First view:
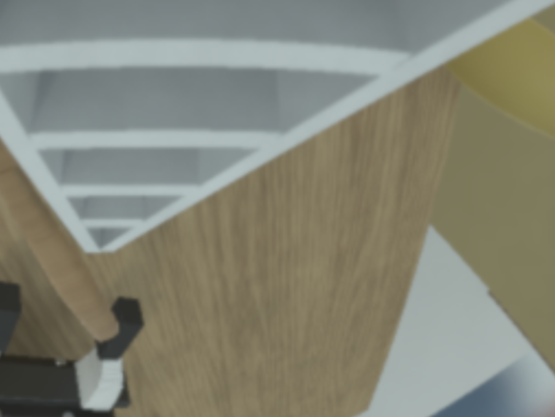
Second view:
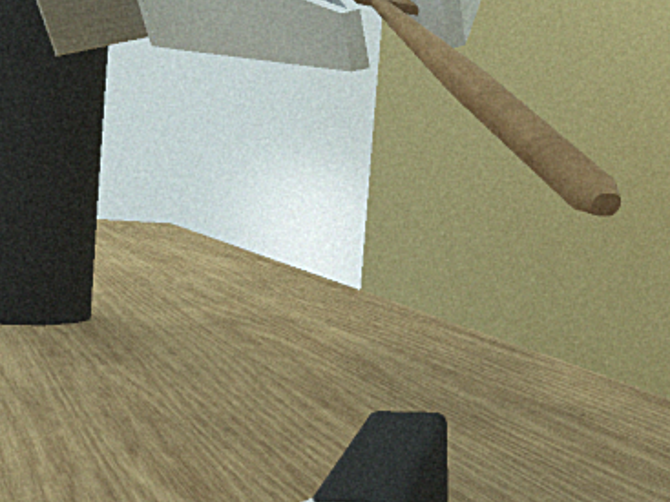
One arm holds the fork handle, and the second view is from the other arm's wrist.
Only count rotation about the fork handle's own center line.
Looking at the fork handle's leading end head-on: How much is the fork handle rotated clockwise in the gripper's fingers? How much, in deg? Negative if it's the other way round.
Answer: 23
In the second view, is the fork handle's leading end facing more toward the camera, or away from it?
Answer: Toward
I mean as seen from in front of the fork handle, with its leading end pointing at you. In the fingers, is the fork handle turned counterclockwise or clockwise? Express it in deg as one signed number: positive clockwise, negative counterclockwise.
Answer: 23
